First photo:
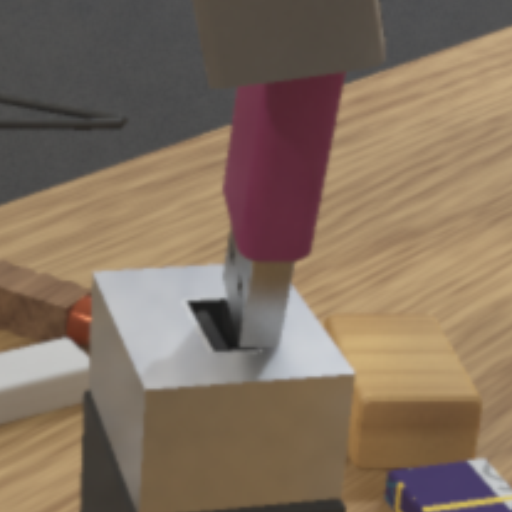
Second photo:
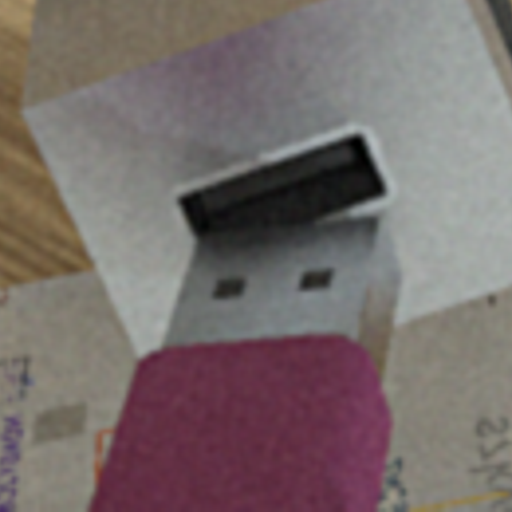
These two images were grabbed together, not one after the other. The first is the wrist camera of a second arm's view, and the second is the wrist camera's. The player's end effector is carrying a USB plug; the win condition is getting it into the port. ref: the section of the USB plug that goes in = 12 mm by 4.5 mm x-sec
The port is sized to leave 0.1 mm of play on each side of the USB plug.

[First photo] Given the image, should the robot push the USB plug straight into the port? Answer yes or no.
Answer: No. Swing the USB plug's back end 4 deg left and 13 deg to the far side, pivoting on its tip. Turn it 6 deg counterclockwise, as seen from its back end. Shift the USB plug 3 mm left and 1 mm to the near side. Then guide it straight in.
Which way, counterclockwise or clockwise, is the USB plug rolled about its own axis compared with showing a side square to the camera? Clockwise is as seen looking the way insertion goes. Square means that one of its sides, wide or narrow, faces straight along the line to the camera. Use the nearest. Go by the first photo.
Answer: counterclockwise
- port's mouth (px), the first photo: (220, 324)
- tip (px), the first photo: (250, 311)
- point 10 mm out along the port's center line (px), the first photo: (226, 241)
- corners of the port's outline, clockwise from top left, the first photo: (185, 301), (226, 298), (257, 349), (214, 353)
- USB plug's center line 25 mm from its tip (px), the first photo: (282, 118)
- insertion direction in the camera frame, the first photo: [-0.05, 0.92, 0.39]
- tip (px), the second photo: (299, 253)
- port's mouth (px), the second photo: (282, 195)
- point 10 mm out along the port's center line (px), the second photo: (289, 294)
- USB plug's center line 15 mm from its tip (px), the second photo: (254, 429)
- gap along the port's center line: 1 mm
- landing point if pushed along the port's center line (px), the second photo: (298, 239)
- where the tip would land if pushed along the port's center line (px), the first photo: (249, 323)
